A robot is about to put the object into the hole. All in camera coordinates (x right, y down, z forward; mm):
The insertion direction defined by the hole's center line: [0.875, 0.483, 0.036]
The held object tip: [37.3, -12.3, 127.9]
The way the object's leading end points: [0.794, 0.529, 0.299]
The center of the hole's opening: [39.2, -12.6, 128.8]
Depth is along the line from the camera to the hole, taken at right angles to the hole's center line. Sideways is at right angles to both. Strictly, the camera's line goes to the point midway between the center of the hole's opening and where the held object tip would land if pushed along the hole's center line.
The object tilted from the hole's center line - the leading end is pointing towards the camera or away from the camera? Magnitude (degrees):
away, 14°
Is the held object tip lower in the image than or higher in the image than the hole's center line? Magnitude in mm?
lower, 1 mm
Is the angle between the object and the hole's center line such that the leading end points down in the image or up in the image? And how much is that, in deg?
down, 8°
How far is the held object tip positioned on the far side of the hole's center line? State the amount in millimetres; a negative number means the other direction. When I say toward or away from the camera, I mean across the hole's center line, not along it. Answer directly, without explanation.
-1
